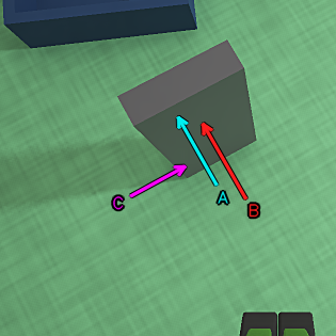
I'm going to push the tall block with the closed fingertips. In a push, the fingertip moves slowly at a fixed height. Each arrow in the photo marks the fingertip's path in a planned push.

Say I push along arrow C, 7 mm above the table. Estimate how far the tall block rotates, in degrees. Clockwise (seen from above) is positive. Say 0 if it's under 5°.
0
